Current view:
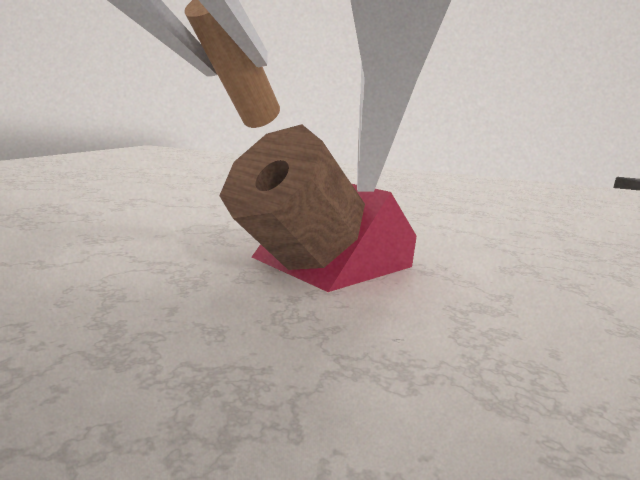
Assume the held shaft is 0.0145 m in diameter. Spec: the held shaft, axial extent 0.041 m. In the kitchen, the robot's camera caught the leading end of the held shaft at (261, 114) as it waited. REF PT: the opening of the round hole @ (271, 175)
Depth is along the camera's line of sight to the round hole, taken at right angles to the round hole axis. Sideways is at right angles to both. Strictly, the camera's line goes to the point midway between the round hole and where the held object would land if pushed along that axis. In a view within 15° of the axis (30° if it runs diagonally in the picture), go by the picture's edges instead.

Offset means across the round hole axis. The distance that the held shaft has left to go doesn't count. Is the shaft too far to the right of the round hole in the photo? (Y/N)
Y
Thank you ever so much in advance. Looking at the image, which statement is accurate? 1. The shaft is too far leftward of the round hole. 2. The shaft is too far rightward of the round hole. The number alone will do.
2
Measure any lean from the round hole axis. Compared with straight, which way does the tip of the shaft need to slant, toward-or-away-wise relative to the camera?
Toward the camera
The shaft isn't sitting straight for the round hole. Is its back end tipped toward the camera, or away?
Toward
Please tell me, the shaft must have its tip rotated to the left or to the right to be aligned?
To the right.
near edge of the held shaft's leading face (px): (268, 123)
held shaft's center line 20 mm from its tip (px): (237, 65)
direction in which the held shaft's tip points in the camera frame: [0.28, 0.56, 0.78]
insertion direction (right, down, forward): [0.48, 0.54, 0.70]
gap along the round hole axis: 26 mm
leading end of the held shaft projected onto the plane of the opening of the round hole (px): (297, 161)
